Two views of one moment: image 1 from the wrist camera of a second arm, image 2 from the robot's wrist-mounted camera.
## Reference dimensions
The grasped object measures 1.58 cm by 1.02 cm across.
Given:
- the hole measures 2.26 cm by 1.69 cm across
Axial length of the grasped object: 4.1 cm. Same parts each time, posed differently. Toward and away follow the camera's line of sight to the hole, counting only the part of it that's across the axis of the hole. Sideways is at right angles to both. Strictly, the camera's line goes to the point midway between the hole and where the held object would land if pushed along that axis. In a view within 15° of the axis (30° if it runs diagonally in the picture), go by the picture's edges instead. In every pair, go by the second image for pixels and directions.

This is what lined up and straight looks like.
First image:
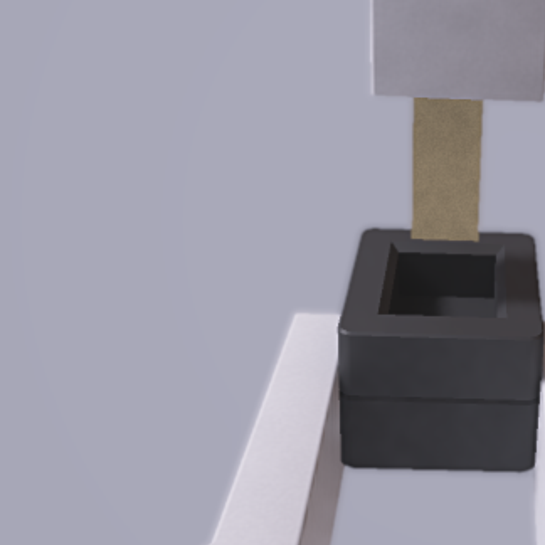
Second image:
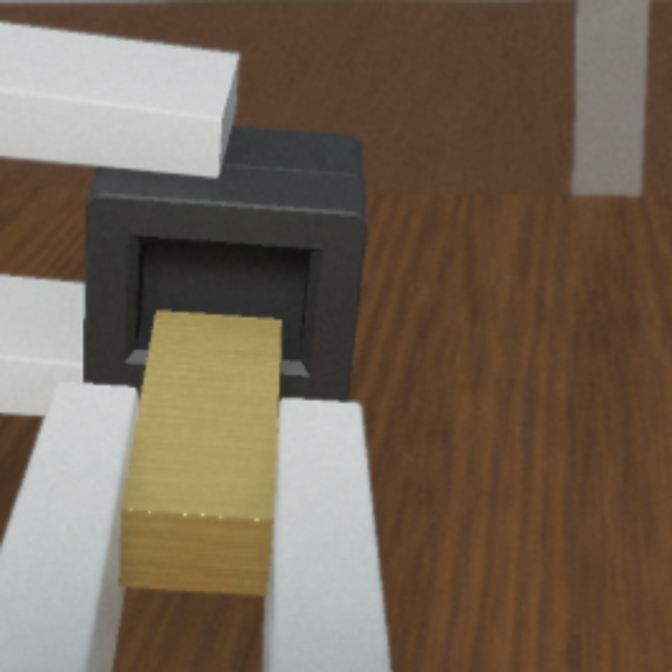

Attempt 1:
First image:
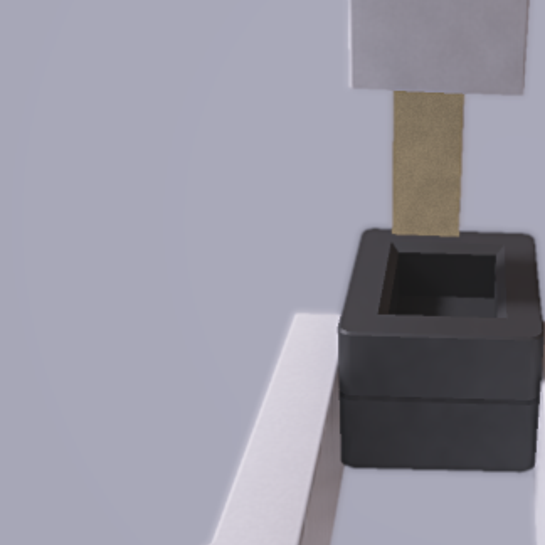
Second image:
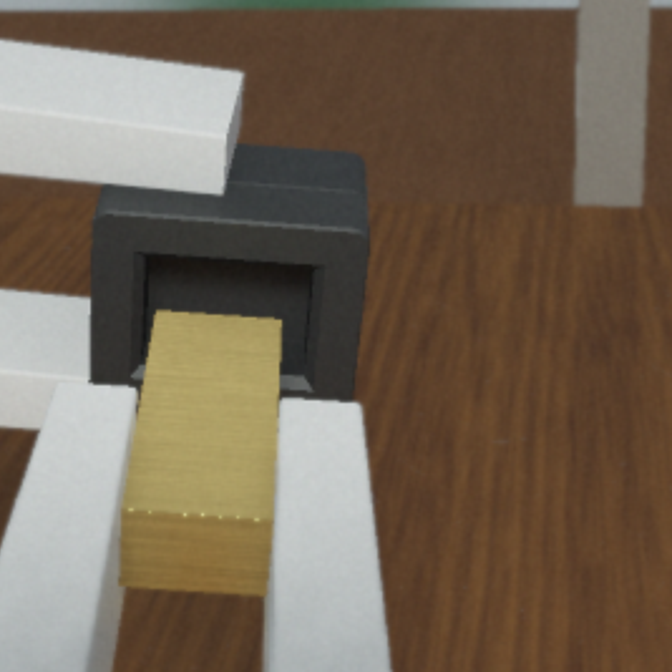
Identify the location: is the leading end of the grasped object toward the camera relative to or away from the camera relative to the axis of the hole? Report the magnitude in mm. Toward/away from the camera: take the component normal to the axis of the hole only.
Toward, 2.9 mm

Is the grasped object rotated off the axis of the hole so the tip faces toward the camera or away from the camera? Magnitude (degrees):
0°

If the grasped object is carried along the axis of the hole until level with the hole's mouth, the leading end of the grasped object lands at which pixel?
(221, 303)

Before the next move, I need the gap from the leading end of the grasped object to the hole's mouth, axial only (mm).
11.6 mm

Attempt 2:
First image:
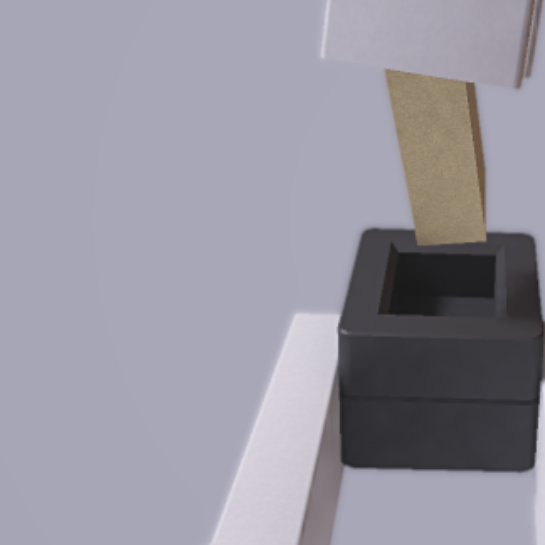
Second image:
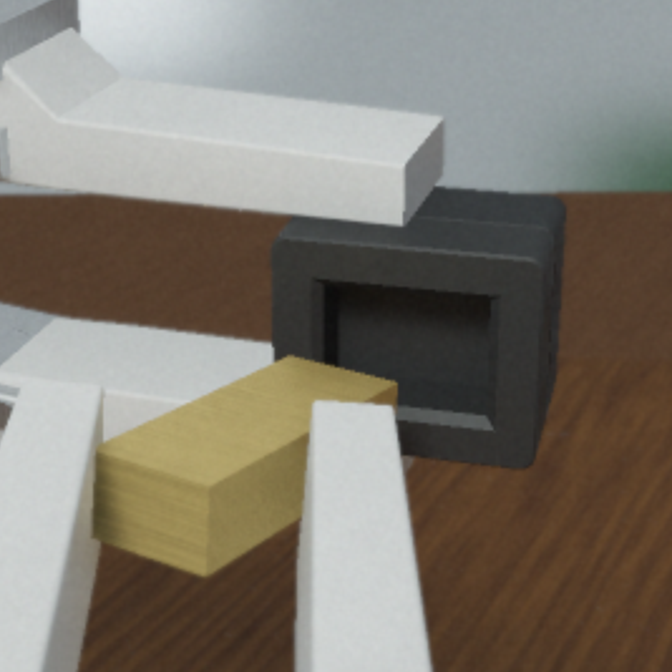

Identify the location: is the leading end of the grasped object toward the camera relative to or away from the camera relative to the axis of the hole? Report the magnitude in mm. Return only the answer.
Away, 3.0 mm

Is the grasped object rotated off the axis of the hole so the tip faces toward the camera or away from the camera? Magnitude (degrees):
0°

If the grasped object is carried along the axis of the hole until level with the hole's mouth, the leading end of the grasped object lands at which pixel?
(366, 358)

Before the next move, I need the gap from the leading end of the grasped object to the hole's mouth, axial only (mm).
14.7 mm

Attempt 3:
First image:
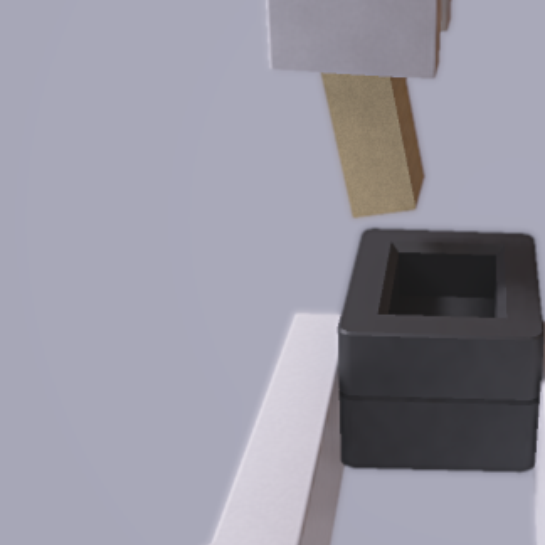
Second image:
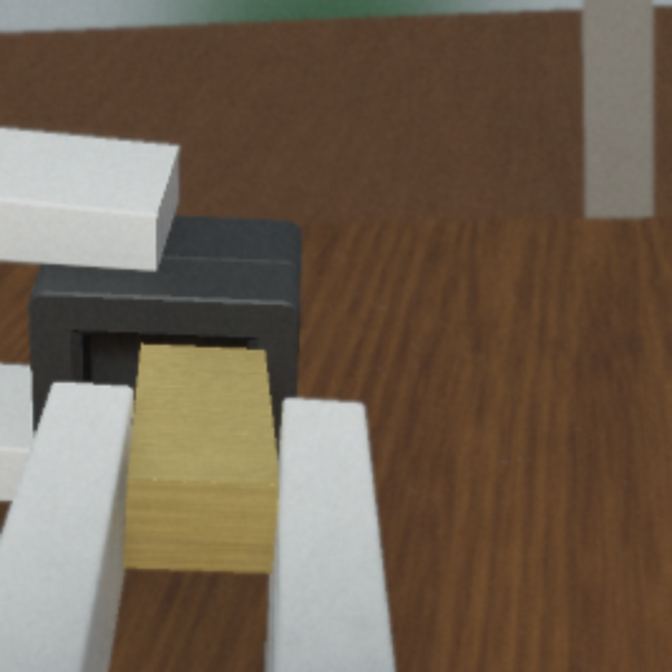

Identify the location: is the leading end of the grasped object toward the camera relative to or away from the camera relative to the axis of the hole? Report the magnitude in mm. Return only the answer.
Toward, 9.9 mm

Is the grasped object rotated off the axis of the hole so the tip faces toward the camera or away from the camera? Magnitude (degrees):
Away, 11°

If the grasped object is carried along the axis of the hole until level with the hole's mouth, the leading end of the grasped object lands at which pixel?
(206, 338)

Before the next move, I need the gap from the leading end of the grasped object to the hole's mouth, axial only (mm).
11.4 mm

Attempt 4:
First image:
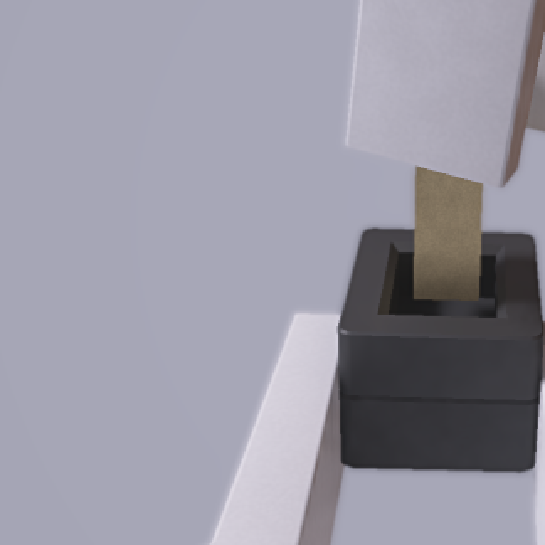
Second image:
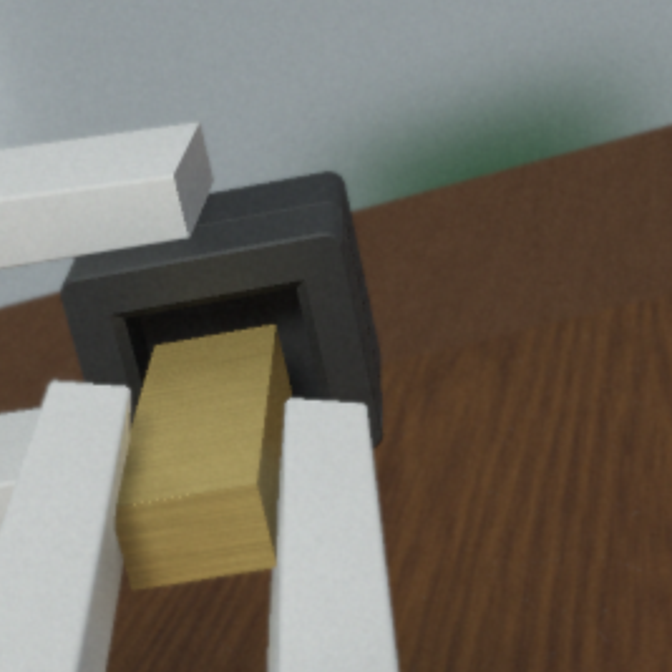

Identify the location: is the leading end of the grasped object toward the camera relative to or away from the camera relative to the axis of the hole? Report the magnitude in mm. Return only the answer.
Away, 0.4 mm

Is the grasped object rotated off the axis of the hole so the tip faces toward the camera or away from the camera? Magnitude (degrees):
0°

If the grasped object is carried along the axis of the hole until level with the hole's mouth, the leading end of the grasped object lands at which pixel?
(224, 369)

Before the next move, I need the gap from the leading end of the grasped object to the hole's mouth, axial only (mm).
0.2 mm
